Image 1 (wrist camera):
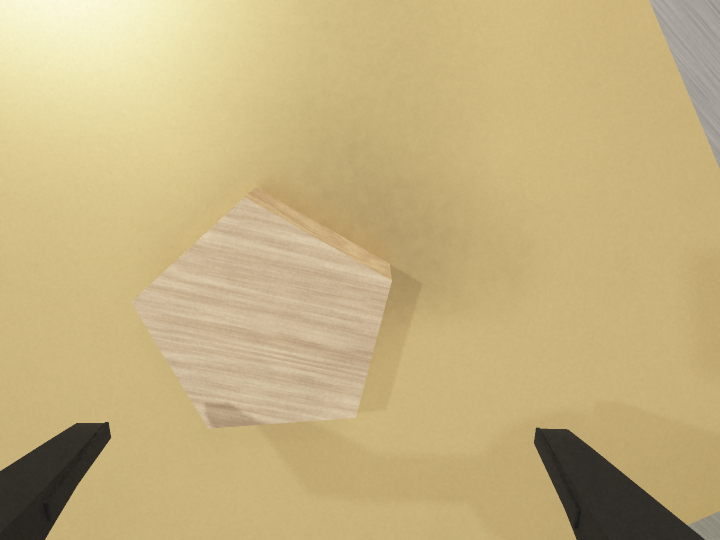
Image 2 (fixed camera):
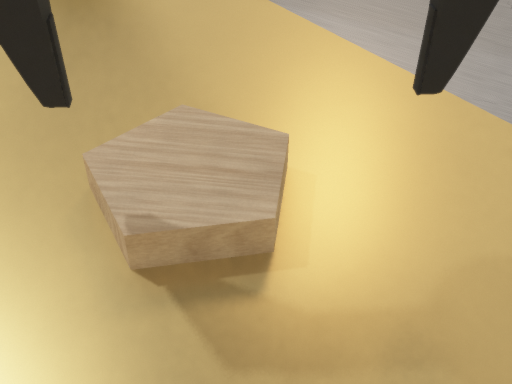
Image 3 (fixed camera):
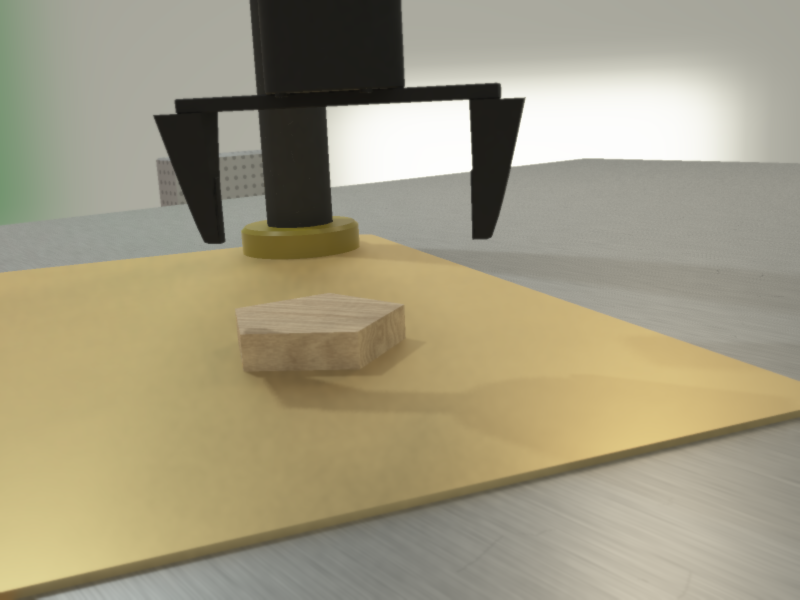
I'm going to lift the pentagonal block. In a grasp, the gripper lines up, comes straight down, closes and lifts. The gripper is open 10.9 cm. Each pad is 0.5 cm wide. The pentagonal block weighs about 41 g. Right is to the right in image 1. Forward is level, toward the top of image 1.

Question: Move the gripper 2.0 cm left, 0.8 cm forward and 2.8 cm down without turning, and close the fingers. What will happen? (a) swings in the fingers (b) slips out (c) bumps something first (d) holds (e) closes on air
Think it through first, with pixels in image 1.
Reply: Open fingertips: (82, 348) and (444, 353)
Their height above the table: 2.3 cm
Way in: clear.
Between the pads: nothing. They close 0.6 cm short of it.
Answer: e

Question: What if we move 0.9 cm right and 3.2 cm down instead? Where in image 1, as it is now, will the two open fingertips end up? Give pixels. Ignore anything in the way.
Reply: (183, 367) and (531, 371)

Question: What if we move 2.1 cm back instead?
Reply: (122, 494) and (526, 500)

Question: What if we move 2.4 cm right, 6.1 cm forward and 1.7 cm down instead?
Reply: (198, 180) and (638, 184)

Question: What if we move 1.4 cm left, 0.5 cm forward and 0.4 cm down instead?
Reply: (58, 406) and (476, 411)

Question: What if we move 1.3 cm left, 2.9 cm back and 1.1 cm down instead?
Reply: (98, 490) and (468, 495)

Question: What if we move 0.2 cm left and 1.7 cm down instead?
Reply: (131, 392) and (511, 397)
